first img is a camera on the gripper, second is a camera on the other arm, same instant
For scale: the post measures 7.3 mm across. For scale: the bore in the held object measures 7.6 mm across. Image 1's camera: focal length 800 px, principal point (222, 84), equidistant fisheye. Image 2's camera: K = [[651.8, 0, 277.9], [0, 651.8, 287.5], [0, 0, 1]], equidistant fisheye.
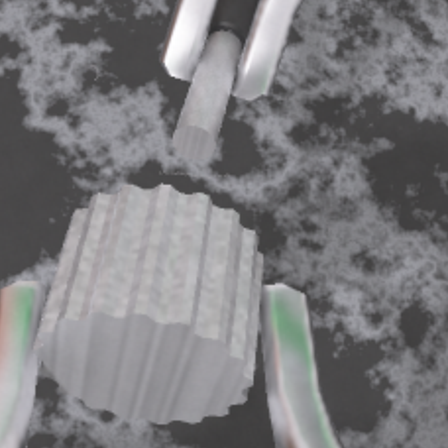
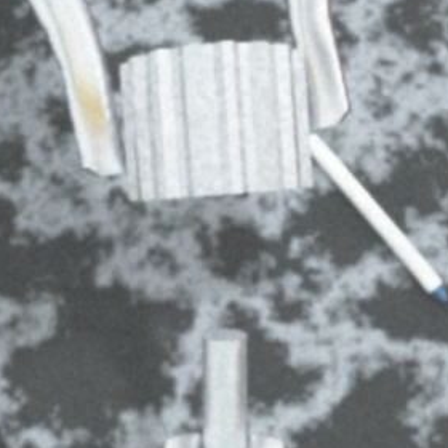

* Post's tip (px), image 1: (193, 142)
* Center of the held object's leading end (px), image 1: (164, 251)
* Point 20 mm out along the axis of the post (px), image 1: (167, 226)
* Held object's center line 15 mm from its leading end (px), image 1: (148, 335)
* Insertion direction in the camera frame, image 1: [0.17, -0.57, 0.81]
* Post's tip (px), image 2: (224, 335)
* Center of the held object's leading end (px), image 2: (221, 192)
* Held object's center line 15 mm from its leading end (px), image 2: (214, 99)
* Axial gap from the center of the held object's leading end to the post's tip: 23 mm
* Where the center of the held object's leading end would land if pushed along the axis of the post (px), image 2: (220, 331)
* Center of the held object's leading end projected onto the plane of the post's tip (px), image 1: (194, 153)

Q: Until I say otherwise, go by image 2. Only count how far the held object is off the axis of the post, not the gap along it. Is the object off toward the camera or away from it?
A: away

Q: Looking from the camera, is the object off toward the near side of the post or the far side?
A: Far side

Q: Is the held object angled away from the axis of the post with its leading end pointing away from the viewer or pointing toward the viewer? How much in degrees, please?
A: 3° toward

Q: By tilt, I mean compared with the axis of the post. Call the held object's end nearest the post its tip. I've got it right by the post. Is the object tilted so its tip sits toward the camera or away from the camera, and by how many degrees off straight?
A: Tip toward the camera, 3°

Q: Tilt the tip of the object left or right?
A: Left

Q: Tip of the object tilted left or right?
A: Right

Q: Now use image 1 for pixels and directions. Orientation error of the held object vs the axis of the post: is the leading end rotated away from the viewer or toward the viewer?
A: Toward

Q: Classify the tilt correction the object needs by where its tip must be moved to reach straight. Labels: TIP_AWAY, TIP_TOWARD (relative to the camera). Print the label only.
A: TIP_AWAY
